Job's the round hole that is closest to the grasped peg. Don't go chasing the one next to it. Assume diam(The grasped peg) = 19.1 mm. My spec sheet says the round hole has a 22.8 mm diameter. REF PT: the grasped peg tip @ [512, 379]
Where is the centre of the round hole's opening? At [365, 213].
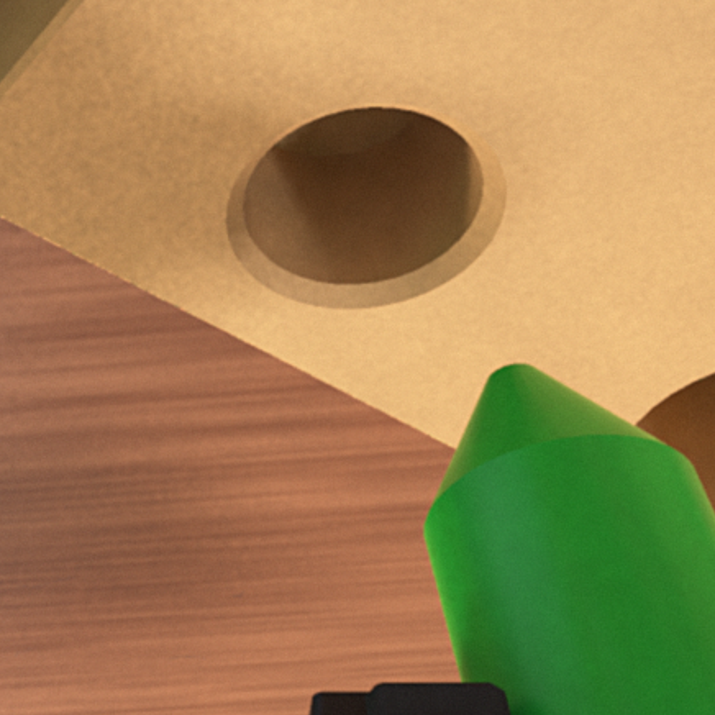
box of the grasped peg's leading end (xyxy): [485, 363, 539, 395]
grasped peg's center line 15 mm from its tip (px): [575, 559]
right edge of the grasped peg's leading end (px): [539, 373]
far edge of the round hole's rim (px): [389, 292]
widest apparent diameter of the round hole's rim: 245 px
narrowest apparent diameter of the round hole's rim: 175 px
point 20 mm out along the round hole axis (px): [403, 380]
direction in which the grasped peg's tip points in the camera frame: [-0.06, -0.67, 0.74]
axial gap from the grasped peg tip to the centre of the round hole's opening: 23.3 mm
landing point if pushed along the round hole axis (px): [449, 181]

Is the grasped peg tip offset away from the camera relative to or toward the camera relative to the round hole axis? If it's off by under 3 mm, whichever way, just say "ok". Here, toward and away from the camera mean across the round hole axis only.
ok

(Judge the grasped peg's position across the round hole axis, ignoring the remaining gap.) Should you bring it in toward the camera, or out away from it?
Out away from it

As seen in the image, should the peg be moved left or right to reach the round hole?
Left

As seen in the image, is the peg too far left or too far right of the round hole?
Too far right

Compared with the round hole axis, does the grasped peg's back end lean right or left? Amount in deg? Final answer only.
2° right

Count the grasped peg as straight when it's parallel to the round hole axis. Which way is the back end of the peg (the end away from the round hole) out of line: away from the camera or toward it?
Away from the camera

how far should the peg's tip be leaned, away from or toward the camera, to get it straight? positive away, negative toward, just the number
+4°
